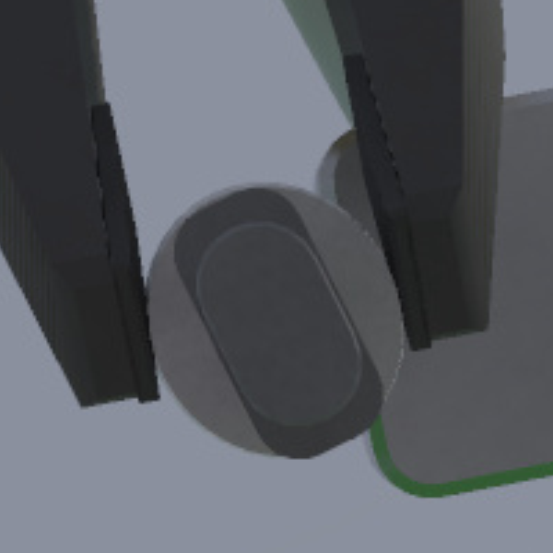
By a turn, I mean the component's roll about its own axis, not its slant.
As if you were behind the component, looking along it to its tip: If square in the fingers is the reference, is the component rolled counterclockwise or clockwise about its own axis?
Clockwise
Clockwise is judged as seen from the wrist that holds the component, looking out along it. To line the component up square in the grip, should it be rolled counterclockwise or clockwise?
Counterclockwise
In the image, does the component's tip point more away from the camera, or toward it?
Toward
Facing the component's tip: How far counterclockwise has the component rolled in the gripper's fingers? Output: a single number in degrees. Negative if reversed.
15
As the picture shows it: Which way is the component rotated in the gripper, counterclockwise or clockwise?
Counterclockwise
